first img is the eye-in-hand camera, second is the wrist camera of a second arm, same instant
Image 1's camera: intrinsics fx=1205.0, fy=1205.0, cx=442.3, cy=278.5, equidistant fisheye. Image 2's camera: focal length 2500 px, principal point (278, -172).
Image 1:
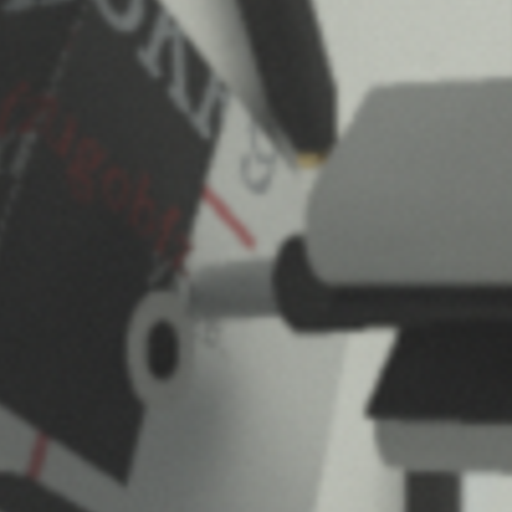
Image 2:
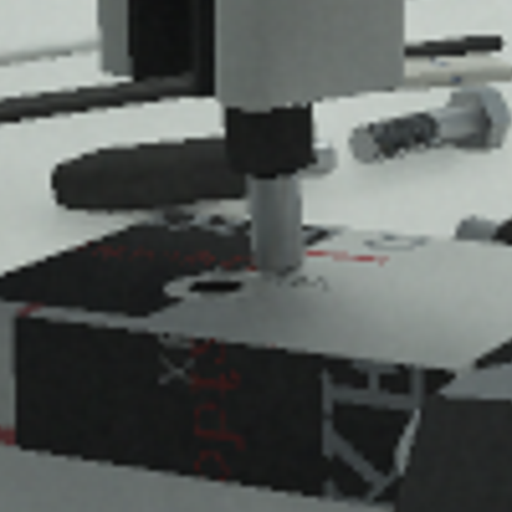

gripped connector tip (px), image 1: (200, 294)
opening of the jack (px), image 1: (162, 350)
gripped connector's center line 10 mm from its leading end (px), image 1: (289, 285)
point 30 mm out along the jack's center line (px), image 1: (474, 349)
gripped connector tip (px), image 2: (280, 271)
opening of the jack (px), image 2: (216, 287)
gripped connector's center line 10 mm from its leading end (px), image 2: (272, 176)
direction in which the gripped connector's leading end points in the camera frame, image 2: [0.08, 1.00, 0.01]
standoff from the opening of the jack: 0.3 mm
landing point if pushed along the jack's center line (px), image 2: (280, 274)
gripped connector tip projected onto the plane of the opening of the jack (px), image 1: (197, 294)
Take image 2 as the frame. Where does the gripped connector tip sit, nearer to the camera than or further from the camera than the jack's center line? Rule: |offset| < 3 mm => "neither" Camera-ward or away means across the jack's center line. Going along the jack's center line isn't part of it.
further
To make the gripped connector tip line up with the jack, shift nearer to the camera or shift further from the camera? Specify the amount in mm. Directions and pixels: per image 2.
4.7 mm nearer
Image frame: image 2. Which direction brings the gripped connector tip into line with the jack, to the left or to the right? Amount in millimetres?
6.6 mm left
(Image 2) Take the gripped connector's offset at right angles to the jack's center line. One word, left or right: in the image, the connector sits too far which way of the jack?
right
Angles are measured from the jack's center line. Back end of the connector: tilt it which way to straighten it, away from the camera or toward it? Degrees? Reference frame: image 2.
Toward the camera, 3°
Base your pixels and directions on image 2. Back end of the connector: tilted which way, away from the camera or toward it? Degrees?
Away from the camera, 3°
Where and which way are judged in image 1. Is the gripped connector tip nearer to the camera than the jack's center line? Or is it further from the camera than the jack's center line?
further
